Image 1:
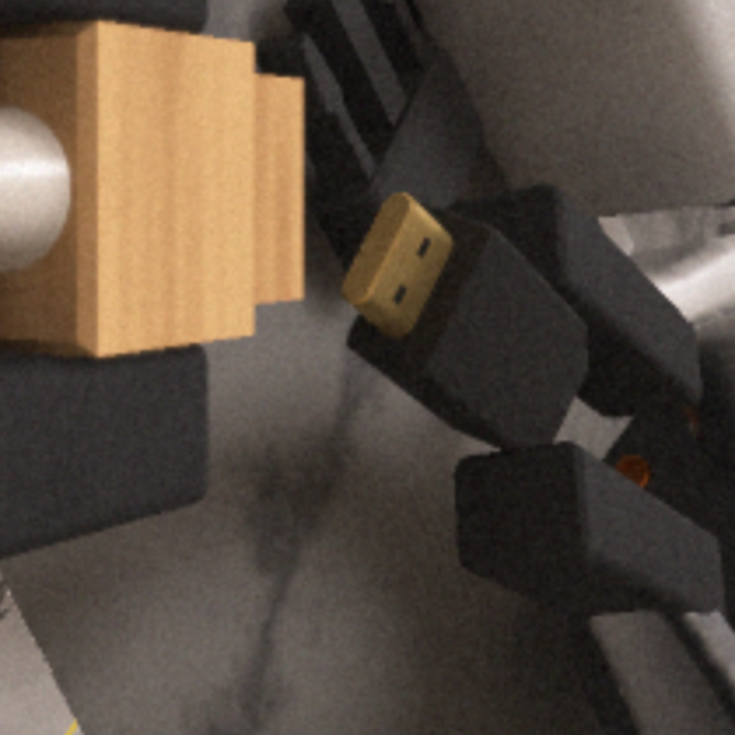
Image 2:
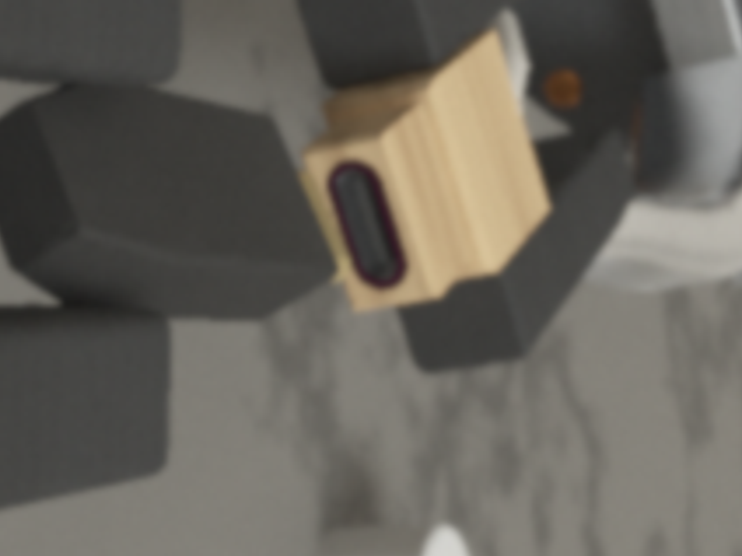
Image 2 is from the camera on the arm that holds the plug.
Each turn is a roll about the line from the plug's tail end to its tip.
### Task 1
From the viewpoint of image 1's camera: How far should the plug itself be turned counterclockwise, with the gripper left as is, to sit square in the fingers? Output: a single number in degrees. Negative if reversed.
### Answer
30

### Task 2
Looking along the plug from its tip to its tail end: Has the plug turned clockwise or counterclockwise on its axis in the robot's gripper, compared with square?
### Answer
clockwise

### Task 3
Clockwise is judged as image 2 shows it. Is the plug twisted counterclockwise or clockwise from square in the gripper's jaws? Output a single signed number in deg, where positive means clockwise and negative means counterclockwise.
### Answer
-30
